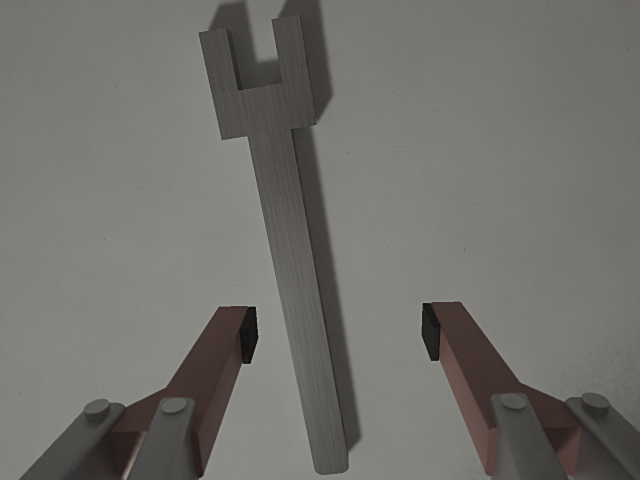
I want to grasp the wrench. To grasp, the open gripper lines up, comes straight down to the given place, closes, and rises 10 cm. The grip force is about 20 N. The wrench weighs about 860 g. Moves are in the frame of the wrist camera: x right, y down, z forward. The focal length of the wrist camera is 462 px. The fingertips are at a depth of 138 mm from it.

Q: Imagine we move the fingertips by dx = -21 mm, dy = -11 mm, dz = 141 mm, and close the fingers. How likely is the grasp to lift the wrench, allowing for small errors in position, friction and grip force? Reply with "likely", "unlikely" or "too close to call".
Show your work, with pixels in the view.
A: Open fingertips: (254, 262) and (335, 260)
Their height above the table: 8 mm
Way in: clear.
The fingers overlap it by 6 mm from their tips.
Width at the pads: 25 mm
Once gripped, the pads press on it about 5° from head-on.
Weight: about 860 g
Center of mass: (293, 257), 2 mm horizontally from the middle of where it's gripped
The pads can hold that.
Answer: likely
